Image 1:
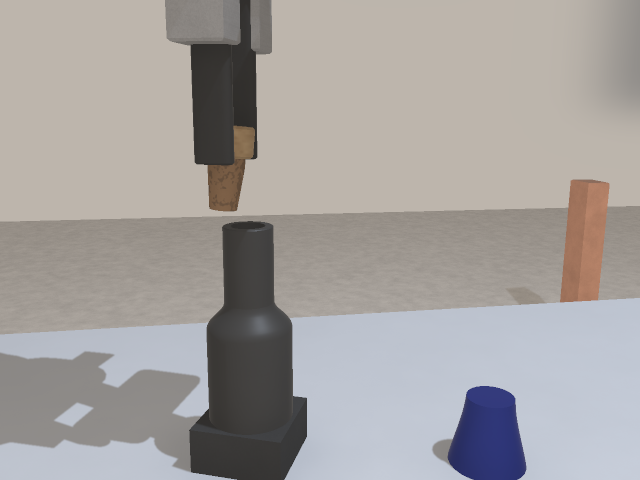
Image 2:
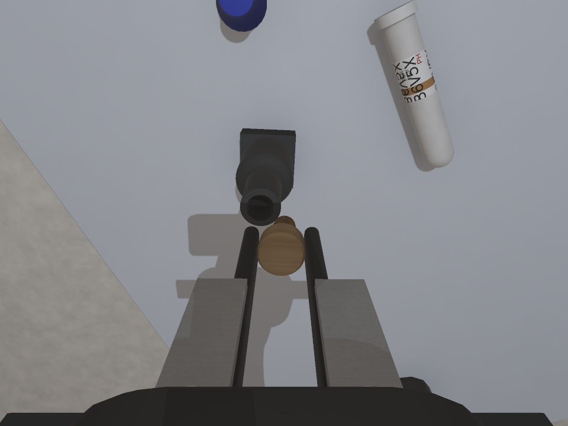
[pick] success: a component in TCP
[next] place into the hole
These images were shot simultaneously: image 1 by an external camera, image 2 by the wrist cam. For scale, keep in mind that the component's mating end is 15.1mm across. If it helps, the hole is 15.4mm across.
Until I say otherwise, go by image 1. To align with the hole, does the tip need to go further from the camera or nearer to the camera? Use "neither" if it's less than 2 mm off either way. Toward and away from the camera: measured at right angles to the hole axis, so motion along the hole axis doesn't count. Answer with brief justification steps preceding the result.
Image 1: tip at [223, 209], hole at [247, 225]
Image 2: tip at [284, 225], hole at [260, 208]
Let g be the gap along the axis, d the offset away from image 1's camera, and s the offset to the right in image 1
s ≈ -10.3 mm
In image 1 it looks 7.1 mm out along the axis: 0.98 g + 0.19 d = 7.1
In image 2 it looks 13.9 mm across the axis (right is positive): -0.87 d - 0.49 s = 13.9
Solving: g = 9.2 mm, d = -10.2 mm
Final answer: Further

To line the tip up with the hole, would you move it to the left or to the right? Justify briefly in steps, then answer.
Tip at [223, 209], hole at [247, 225]
Gap along the axis ≈ 9.2 mm
Pushed straight in, it lands at [223, 230]
Its miss has a component of 24.3 px to the left
Scale that way ≈ 2.36 px/mm
Offset = 24.3 / 2.36 = 10.3 mm
Final answer: Right

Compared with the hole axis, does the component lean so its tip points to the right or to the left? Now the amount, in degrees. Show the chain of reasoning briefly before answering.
Tip at [223, 209]
10 mm back along its center line: [224, 185]
If it were straight, that would be at [222, 185]
The difference has a component of 2.3 px to the right
At about 2.45 px/mm, that's 2.3 / 2.45 = 0.9 mm
Its back end leans asin(0.9 / 10) = 5° that way, so its tip points to the left
Final answer: Left, 5°

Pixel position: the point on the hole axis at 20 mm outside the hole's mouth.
[247, 180]

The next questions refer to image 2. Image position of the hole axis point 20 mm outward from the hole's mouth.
[257, 224]

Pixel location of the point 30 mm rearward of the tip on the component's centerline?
[281, 250]

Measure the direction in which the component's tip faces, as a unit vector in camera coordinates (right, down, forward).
[0.04, -0.34, 0.94]

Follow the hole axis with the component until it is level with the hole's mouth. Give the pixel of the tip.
[284, 218]

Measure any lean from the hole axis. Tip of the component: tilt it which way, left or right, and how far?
3° to the left

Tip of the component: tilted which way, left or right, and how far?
3° to the right

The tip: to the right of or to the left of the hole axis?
Right
